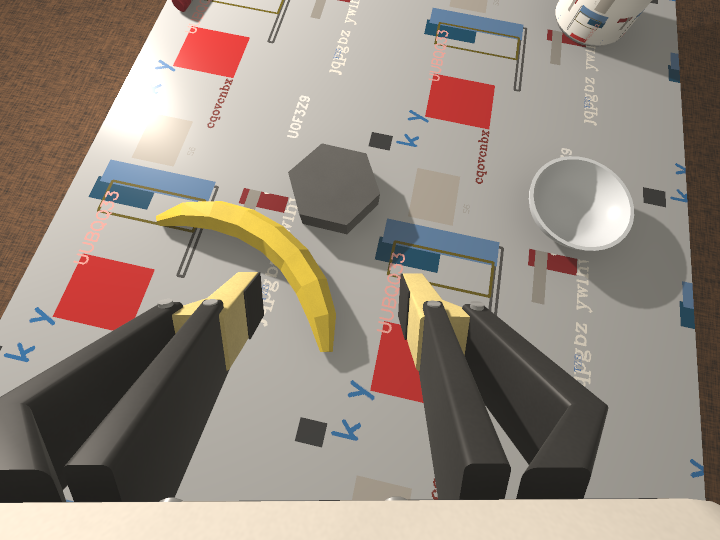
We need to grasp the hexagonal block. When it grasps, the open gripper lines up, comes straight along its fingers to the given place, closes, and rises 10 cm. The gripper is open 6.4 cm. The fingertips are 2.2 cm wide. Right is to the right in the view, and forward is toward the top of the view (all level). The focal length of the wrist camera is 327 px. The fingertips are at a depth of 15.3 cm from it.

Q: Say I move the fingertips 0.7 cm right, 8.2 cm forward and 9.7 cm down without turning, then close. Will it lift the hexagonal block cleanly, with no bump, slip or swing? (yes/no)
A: no

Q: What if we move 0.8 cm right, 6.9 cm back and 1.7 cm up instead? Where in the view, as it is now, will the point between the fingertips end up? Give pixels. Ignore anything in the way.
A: (345, 472)

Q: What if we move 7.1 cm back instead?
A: (327, 464)

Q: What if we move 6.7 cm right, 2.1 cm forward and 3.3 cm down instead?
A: (449, 271)

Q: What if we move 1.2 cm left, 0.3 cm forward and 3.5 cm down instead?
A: (314, 301)
